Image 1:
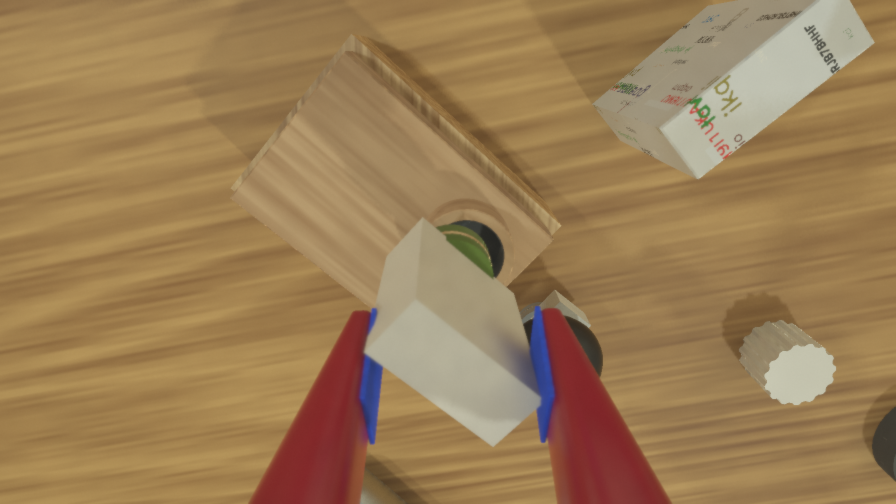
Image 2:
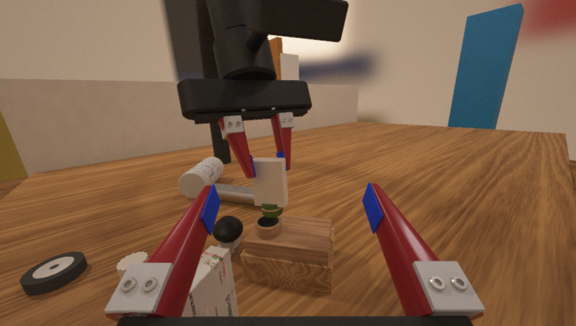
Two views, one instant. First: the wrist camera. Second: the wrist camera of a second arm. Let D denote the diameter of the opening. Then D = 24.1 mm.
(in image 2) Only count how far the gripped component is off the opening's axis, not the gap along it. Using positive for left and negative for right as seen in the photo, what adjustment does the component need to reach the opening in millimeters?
+5.9 mm

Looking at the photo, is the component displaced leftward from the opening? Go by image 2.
No

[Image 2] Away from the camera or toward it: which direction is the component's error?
Toward the camera.
